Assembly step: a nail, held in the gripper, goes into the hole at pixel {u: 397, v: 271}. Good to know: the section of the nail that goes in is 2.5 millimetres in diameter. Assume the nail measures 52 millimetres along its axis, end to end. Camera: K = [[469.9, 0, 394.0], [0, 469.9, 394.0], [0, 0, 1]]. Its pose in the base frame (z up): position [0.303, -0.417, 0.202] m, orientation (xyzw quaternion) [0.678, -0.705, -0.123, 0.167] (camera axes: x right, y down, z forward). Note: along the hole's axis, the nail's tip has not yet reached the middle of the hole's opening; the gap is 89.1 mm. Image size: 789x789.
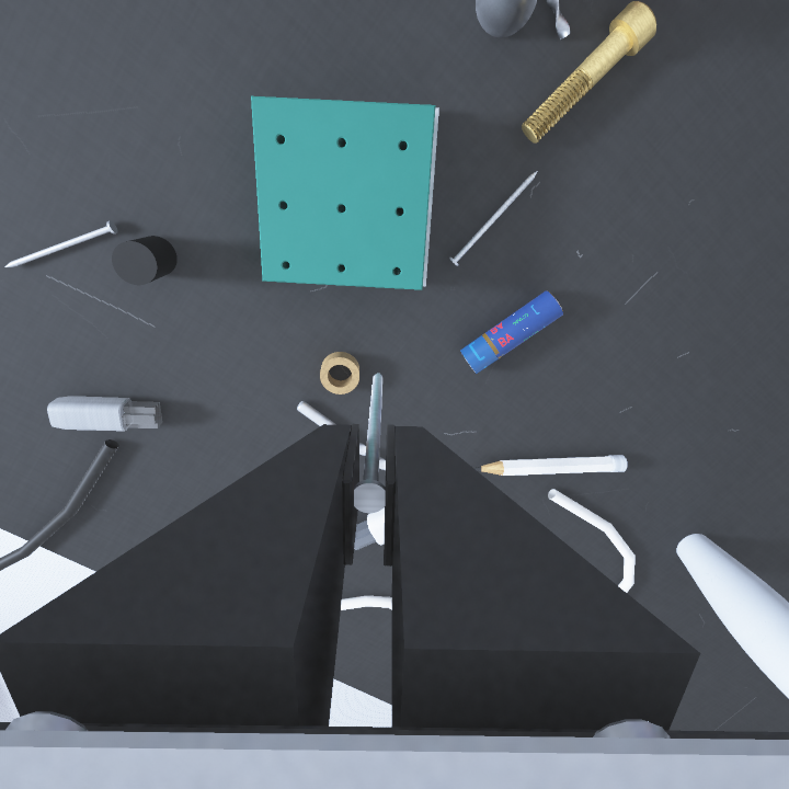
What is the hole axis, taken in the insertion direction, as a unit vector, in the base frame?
[-0.01, -0.11, -0.99]
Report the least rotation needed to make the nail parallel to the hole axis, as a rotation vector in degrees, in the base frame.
[-3, 0, 0]
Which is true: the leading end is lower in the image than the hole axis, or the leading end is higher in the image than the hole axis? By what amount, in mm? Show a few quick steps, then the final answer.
Leading end at [378, 373], hole at [397, 271]
Gap along the axis ≈ 89.1 mm
Pushed straight in, it lands at [392, 298]
Its miss has a component of 27.4 px toward the bottom of the picture
Scale that way ≈ 2.41 px/mm
Offset = 27.4 / 2.41 = 11.4 mm
So: 11.4 mm lower
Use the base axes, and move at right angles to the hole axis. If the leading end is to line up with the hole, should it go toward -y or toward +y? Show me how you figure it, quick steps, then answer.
Move to the right ≈ 1.7 mm, along [-0.03, -0.99, 0.11]
Move toward the bottom of the picture ≈ -11.4 mm, along [-1.00, 0.03, 0.01]
y: 1.7 × -0.99 + -11.4 × 0.03 = -2.0 mm
So: -y
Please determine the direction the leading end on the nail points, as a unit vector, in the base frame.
[-0.01, -0.06, -1.00]
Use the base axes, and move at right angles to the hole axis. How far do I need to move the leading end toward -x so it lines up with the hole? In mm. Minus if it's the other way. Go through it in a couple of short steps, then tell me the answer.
Move to the right ≈ 1.7 mm, along [-0.03, -0.99, 0.11]
Move toward the bottom of the picture ≈ -11.4 mm, along [-1.00, 0.03, 0.01]
x: 1.7 × -0.03 + -11.4 × -1.0 = 11.3 mm
So: -11.3
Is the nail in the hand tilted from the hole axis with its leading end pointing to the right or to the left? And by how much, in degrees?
3° left
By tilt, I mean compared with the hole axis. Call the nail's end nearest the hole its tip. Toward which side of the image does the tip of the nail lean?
Left
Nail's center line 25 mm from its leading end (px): [375, 417]
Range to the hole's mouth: 20.2 cm
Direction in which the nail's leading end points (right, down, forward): [-0.01, -0.40, 0.92]
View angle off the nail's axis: 21°
